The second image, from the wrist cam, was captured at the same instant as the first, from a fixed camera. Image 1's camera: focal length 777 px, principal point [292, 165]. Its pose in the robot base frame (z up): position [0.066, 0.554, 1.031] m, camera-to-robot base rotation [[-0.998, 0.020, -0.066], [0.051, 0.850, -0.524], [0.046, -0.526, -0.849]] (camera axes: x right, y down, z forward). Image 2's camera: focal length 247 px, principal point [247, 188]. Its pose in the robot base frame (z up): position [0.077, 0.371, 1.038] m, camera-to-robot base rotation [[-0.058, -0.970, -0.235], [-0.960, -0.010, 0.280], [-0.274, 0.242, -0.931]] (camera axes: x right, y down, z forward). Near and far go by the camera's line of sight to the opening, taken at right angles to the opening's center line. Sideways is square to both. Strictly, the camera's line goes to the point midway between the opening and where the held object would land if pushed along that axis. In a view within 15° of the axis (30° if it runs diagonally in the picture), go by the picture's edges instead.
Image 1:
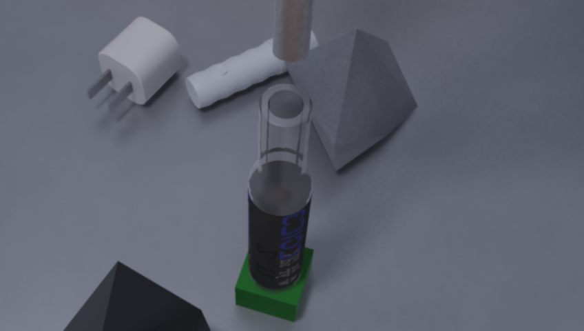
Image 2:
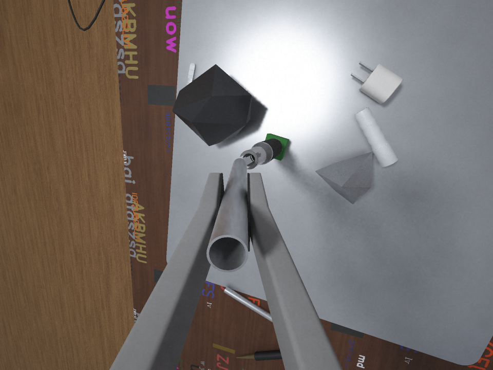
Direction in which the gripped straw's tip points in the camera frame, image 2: [-0.01, -0.26, 0.97]
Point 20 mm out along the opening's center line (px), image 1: [288, 58]
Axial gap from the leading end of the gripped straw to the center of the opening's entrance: 22.9 mm
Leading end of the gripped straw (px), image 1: [290, 51]
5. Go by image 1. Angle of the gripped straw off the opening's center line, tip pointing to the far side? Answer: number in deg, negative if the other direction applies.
-16
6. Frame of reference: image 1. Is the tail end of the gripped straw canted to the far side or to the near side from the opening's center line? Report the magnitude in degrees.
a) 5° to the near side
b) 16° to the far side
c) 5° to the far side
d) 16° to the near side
b
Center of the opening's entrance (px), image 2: [248, 159]
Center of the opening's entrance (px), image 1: [285, 104]
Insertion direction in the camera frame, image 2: [0.27, -0.24, 0.93]
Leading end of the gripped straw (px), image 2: [239, 165]
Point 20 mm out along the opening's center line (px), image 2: [240, 163]
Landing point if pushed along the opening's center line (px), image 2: [248, 160]
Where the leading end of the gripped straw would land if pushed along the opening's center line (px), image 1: [287, 104]
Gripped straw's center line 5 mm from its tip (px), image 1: [291, 34]
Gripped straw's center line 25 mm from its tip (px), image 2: [238, 172]
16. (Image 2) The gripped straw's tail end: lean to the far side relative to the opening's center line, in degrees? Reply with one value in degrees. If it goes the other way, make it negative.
-14
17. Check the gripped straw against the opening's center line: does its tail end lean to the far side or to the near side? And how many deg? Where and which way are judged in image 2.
14° to the near side
